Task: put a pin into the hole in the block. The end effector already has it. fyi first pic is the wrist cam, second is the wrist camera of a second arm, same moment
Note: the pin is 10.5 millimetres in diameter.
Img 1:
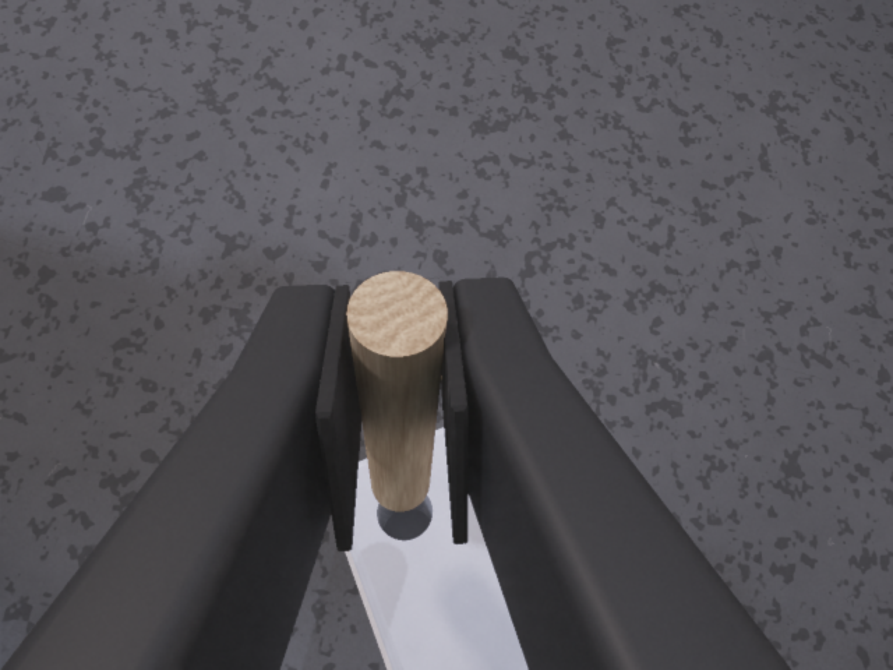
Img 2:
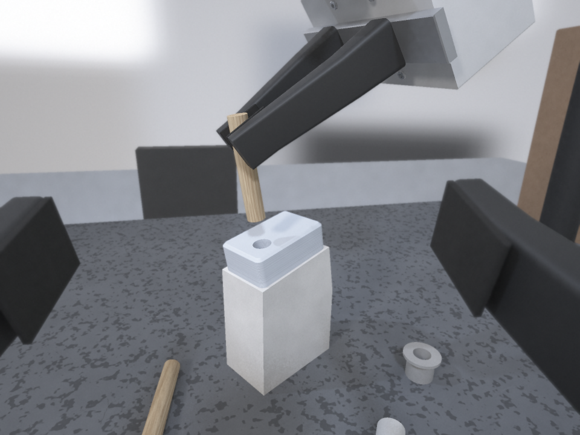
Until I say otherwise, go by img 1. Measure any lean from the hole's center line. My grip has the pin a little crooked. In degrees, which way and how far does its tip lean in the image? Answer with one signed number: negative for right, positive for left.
3°
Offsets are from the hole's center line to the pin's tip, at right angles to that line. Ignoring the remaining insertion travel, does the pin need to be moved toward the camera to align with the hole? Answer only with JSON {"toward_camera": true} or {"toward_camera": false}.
{"toward_camera": true}
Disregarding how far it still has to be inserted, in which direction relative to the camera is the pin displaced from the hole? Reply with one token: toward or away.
away
